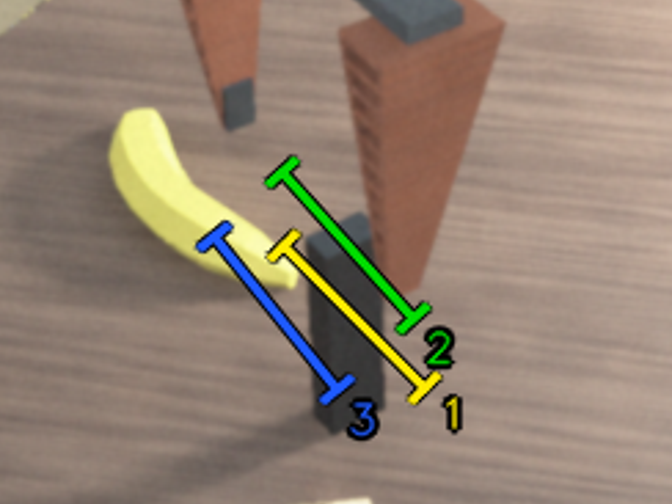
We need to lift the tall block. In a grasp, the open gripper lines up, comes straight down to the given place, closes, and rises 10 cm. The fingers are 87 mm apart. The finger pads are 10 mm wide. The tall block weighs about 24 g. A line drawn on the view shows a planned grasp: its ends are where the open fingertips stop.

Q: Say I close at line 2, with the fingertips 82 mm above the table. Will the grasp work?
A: Yes.
